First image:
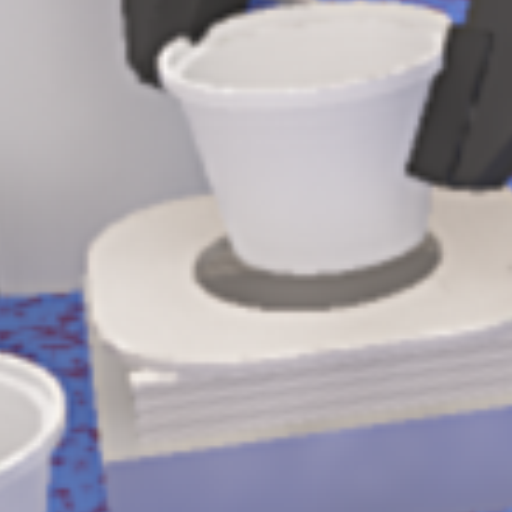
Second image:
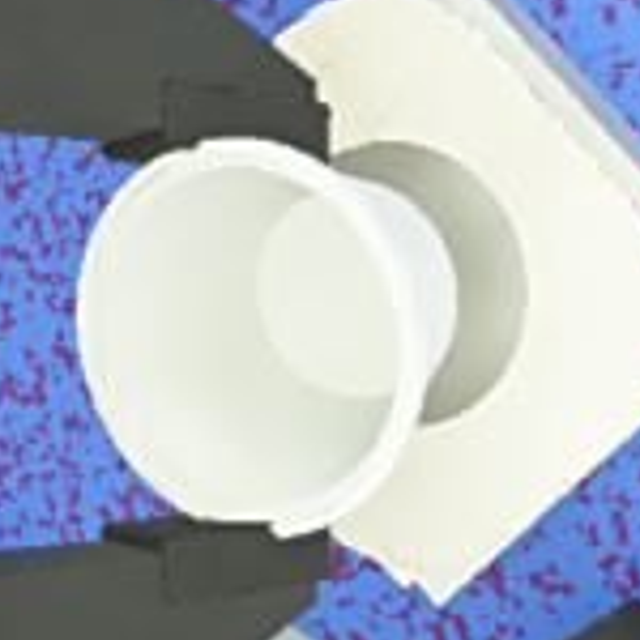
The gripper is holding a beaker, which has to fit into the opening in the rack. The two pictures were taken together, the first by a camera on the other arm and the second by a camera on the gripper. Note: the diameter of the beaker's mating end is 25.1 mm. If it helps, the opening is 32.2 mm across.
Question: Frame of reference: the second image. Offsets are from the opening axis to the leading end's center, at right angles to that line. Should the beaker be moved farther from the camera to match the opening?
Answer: No

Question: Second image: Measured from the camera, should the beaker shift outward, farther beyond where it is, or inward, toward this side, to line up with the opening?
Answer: Inward

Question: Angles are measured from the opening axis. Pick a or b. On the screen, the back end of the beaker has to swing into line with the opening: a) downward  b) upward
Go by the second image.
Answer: b

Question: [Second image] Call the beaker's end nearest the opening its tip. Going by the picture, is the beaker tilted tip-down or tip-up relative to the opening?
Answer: tip-up

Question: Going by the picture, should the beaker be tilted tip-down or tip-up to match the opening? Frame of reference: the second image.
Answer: tip-down
